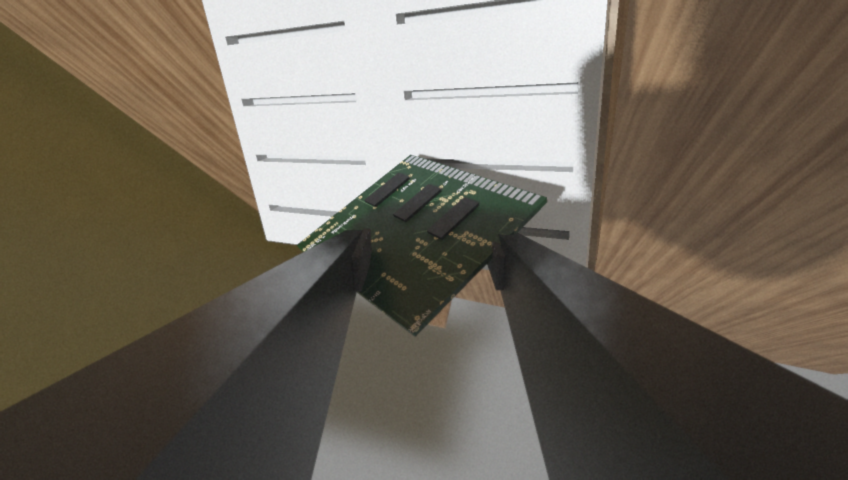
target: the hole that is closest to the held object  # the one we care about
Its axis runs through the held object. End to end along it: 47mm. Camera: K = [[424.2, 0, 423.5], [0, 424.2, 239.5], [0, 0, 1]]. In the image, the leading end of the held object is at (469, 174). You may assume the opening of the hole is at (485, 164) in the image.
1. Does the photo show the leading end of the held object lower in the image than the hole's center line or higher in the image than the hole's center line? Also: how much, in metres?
0.0020 m higher
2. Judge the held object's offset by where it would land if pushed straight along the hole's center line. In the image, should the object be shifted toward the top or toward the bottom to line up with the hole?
Toward the bottom
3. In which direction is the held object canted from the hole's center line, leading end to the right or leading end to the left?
Right
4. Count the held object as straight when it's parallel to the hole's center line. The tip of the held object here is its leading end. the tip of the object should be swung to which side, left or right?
left
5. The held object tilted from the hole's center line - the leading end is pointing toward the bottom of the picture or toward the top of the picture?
Up
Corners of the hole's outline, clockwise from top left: (410, 158), (573, 162), (573, 172), (411, 166)
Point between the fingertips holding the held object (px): (428, 242)
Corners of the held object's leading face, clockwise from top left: (412, 154), (545, 196), (545, 200), (413, 158)
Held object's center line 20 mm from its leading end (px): (421, 217)
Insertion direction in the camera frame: [0.42, -0.42, 0.81]
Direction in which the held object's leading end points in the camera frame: [0.69, -0.63, 0.36]
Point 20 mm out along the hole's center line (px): (464, 183)
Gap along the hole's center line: 0.0170 m
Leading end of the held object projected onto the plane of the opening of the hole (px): (487, 158)
